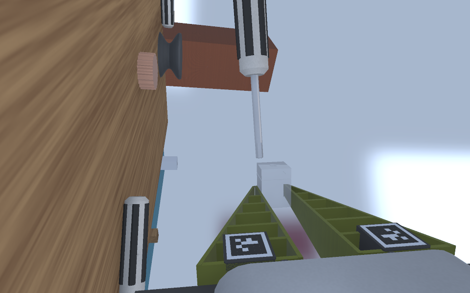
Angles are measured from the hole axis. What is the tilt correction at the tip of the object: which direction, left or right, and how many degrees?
Left, 3°
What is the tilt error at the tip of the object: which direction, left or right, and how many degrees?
Right, 3°
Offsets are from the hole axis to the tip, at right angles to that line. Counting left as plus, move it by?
-8.7 mm
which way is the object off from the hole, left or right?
left
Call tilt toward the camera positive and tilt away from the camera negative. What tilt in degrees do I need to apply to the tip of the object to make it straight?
-2°
